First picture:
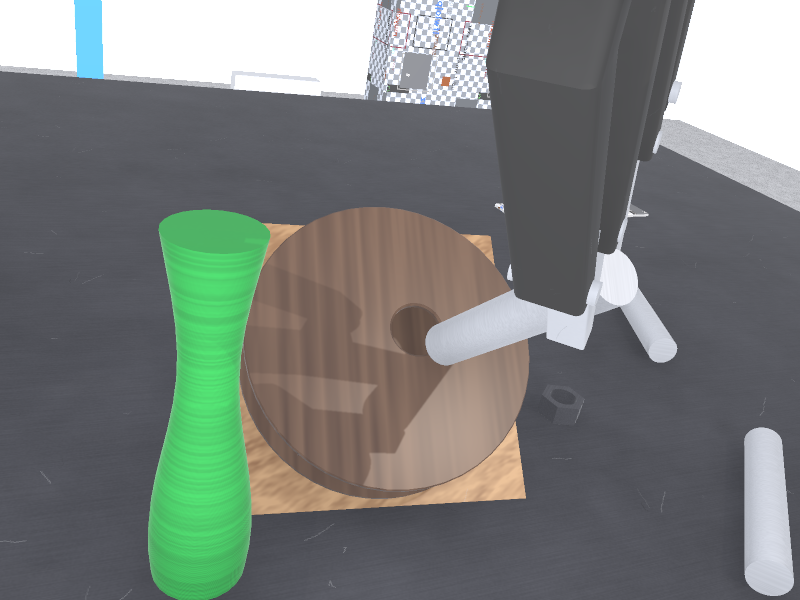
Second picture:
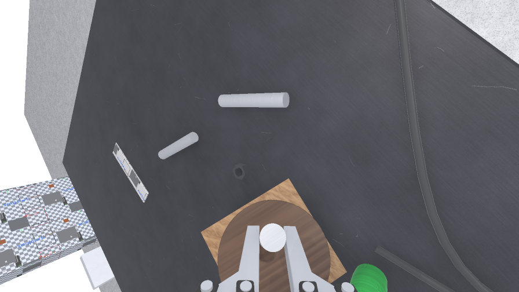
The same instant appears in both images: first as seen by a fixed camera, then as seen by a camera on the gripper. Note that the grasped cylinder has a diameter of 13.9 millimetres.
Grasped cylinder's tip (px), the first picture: (444, 344)
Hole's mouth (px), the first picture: (417, 329)
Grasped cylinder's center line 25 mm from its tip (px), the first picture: (485, 328)
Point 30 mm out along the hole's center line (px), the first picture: (448, 297)
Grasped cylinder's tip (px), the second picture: (267, 239)
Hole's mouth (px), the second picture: (265, 251)
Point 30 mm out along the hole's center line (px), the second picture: (266, 261)
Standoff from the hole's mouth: 2.9 mm
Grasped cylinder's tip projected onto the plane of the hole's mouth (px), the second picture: (266, 239)
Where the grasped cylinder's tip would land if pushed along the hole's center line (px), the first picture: (441, 346)

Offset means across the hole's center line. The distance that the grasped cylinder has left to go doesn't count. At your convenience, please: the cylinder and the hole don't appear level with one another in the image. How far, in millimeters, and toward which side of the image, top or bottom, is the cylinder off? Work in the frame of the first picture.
Toward the bottom, 5.3 mm

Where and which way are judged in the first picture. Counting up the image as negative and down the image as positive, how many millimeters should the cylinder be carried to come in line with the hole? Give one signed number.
-5.3 mm

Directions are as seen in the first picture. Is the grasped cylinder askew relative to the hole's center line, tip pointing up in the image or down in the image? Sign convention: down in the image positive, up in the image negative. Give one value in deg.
-5

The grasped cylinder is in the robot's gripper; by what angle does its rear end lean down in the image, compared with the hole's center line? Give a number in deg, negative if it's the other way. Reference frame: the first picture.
+5

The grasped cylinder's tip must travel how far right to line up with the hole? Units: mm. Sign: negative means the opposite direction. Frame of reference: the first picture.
-8.3
